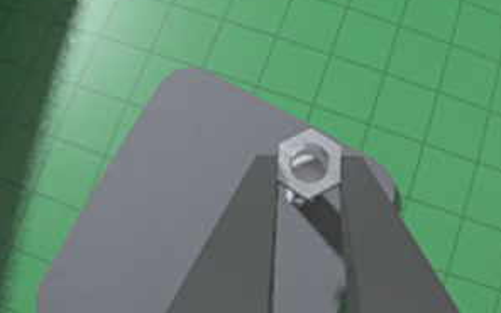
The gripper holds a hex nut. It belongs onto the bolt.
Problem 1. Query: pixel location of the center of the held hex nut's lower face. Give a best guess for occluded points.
(308, 168)
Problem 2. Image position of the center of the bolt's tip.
(307, 171)
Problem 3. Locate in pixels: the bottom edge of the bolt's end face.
(307, 188)
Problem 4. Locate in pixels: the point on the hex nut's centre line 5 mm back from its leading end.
(309, 164)
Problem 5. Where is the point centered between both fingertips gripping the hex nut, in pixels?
(308, 167)
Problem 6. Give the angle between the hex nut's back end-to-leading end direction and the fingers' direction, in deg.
40°
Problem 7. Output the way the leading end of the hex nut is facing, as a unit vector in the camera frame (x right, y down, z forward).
[-0.01, 0.17, 0.99]
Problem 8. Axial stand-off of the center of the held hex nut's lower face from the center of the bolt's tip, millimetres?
Unclear from nearly end-on: about 0 to 12 mm. A side view would help.
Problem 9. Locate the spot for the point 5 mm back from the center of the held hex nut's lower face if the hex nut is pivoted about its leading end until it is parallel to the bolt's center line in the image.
(310, 162)
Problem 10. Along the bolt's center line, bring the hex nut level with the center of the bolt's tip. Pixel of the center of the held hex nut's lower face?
(307, 171)
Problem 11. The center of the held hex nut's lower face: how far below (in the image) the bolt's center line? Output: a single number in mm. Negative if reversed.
0.0
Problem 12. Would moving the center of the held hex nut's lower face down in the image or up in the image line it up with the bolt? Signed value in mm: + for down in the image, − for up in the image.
0.0
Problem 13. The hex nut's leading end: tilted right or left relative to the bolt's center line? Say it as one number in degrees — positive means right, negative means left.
3
